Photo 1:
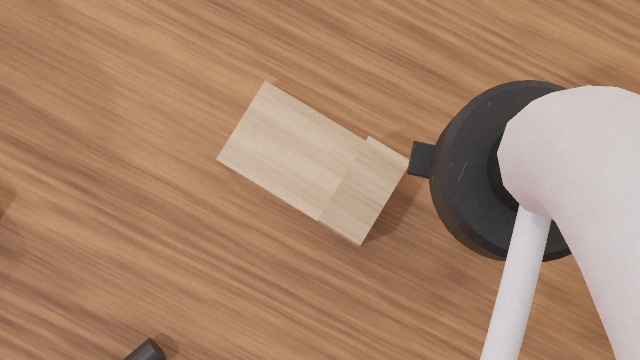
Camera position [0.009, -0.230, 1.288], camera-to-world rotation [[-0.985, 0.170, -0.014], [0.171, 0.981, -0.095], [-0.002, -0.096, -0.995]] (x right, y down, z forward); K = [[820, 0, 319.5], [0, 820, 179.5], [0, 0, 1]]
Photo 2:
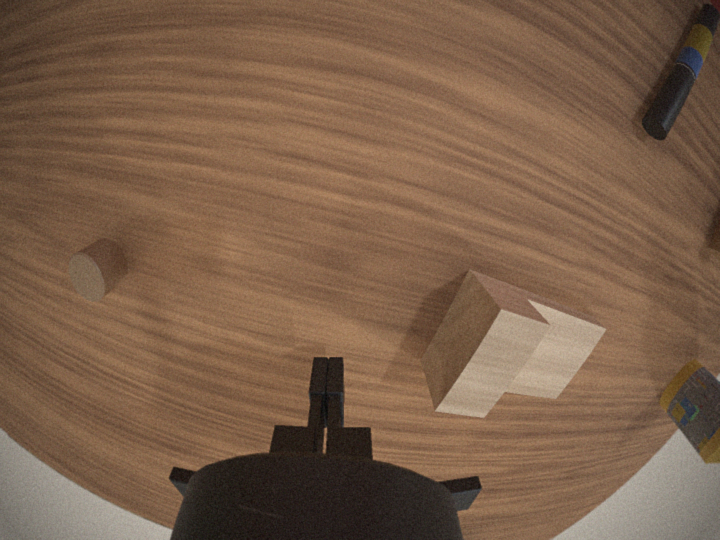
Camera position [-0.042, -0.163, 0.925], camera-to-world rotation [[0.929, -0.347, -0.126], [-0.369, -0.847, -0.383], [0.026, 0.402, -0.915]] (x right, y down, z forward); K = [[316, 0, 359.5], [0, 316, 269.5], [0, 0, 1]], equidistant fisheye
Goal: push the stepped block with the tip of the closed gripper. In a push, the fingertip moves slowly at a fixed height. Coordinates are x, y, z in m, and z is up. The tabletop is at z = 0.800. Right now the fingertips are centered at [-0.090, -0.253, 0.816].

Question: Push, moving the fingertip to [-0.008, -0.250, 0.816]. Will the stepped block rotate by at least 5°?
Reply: Yes

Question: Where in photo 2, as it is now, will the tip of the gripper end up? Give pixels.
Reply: [498, 311]

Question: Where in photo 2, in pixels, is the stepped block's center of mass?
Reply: [512, 348]

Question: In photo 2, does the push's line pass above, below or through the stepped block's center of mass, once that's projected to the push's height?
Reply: Above it

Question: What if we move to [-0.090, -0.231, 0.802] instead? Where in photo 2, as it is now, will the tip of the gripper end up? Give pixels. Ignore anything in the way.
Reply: [311, 323]

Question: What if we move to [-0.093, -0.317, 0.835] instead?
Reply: [372, 474]

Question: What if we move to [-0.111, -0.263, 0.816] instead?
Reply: [300, 399]
